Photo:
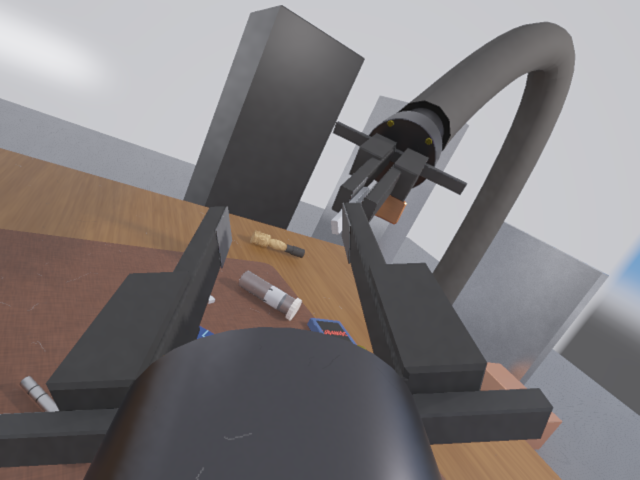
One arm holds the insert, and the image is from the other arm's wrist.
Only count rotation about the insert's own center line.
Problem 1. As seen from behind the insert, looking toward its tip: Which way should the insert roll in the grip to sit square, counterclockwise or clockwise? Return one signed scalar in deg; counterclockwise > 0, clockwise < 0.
26
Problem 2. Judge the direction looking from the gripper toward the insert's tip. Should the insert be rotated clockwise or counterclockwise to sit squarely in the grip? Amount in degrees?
counterclockwise, 26°
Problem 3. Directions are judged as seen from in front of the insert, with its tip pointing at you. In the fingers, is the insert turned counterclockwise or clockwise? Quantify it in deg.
counterclockwise, 26°
